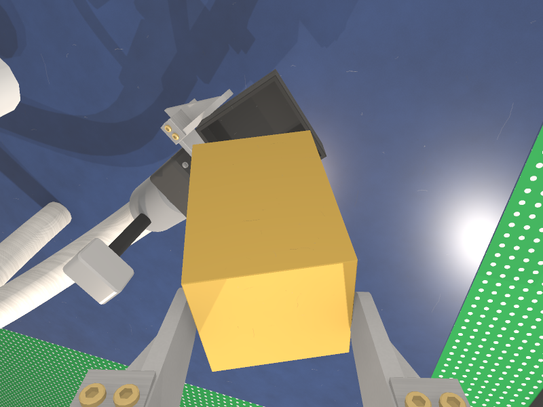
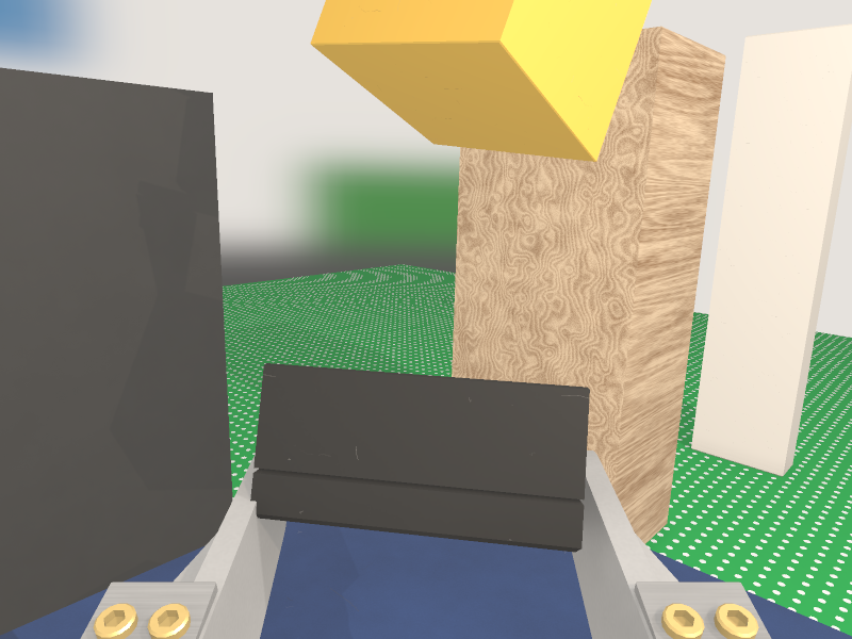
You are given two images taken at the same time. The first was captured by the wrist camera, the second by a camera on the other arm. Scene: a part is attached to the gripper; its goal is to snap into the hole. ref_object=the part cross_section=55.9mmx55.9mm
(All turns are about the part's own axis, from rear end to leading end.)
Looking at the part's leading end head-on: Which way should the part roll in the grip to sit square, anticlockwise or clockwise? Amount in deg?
5.0° anticlockwise
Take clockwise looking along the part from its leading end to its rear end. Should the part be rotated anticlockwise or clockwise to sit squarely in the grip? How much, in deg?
5.0° anticlockwise
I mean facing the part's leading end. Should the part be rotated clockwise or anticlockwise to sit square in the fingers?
anticlockwise
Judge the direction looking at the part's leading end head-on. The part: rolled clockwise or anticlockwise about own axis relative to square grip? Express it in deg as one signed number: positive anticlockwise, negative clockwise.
-5.0
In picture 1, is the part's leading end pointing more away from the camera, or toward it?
away
